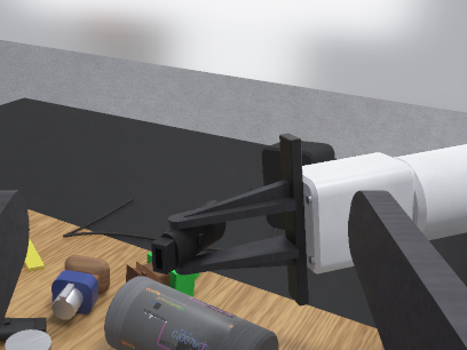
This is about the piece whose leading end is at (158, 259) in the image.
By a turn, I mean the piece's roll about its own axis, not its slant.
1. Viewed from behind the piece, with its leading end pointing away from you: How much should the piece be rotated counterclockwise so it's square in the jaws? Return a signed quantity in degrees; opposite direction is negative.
-4.4

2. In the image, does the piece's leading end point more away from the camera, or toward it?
Toward
